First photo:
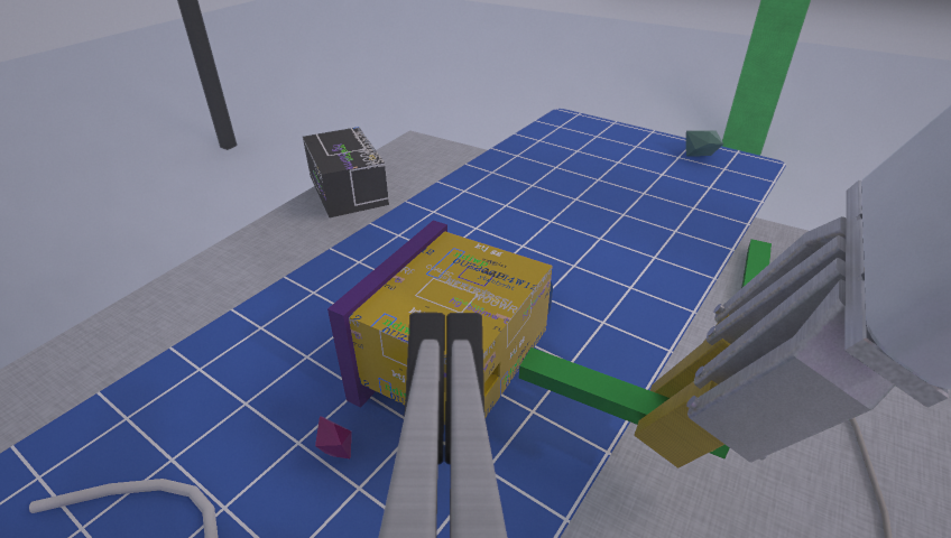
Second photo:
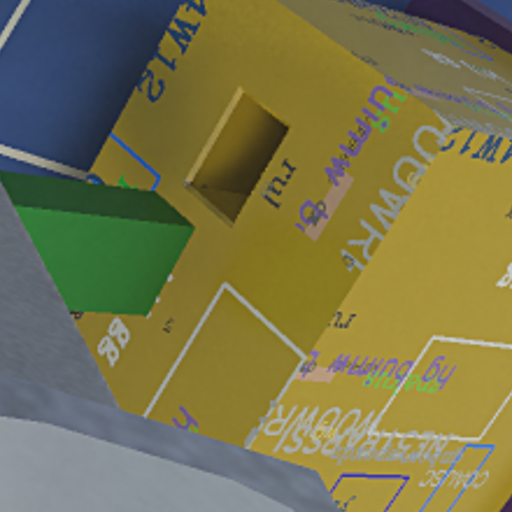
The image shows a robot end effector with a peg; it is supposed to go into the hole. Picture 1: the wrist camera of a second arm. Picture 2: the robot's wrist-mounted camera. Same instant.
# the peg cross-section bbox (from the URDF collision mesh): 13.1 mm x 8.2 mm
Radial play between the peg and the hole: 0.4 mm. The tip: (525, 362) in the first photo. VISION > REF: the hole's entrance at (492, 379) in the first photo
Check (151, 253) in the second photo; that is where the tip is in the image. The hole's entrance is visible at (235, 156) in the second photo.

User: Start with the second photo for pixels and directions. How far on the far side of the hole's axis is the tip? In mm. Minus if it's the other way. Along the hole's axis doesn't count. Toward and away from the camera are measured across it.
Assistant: 2.1
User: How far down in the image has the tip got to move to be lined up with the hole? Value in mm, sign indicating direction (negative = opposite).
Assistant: -13.7
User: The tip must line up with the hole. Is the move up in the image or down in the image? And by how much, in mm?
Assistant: 13.7 mm up
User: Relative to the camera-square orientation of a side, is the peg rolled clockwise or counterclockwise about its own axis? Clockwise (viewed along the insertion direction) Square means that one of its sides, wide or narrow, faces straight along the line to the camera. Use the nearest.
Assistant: Clockwise
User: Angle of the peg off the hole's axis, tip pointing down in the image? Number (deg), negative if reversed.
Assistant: -2
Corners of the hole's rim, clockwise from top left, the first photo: (499, 362), (499, 376), (485, 396), (485, 383)
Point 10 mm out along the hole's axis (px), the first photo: (512, 388)
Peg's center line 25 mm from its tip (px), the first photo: (577, 382)
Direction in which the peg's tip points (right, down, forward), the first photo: [-0.88, -0.28, 0.38]
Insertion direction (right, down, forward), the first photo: [-0.86, -0.29, 0.41]
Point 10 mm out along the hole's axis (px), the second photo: (182, 145)
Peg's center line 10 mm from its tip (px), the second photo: (92, 247)
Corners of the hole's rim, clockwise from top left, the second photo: (240, 91), (286, 127), (230, 222), (186, 184)
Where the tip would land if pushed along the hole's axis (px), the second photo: (203, 261)
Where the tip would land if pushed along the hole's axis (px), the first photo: (506, 355)
